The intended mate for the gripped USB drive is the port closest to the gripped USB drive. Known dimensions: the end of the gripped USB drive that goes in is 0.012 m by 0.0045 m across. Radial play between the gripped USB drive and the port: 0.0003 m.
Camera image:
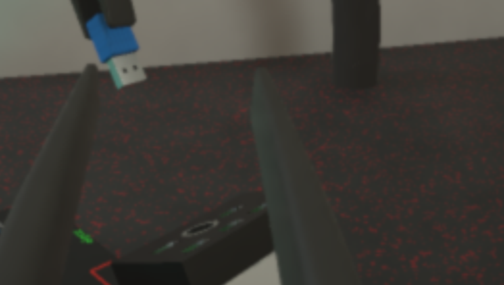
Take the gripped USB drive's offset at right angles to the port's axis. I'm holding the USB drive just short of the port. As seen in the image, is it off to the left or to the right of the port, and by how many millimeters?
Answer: To the left, 1.3 mm
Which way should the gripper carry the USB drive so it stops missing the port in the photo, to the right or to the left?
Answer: It should carry it to the right.
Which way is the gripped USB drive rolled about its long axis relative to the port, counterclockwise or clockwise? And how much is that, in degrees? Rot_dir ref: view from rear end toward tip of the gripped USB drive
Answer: Hard to tell from this view: probably between 19° clockwise and 10° counterclockwise. A closer look or another angle would help.
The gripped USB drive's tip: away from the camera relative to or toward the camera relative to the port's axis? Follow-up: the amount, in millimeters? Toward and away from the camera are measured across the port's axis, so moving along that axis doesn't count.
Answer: Unclear from this view: probably between 7.0 mm toward and 8.0 mm away. A closer look or another angle would help.
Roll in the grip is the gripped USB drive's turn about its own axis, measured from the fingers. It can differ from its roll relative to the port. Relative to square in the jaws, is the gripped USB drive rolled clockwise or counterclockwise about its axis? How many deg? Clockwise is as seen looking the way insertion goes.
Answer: Hard to tell from this view: somewhere between 14° clockwise and 15° counterclockwise. I'd look again from closer, or from another side.
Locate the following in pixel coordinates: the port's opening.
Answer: (195, 245)
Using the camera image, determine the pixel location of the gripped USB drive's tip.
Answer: (132, 84)
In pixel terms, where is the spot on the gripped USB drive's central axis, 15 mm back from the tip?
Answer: (118, 49)
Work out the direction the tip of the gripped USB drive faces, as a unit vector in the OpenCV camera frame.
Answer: [0.39, 0.90, -0.19]
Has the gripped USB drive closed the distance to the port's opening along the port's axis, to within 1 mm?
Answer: no
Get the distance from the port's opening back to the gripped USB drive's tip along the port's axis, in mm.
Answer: 69.0 mm
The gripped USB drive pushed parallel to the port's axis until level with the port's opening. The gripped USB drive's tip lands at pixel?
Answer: (193, 249)
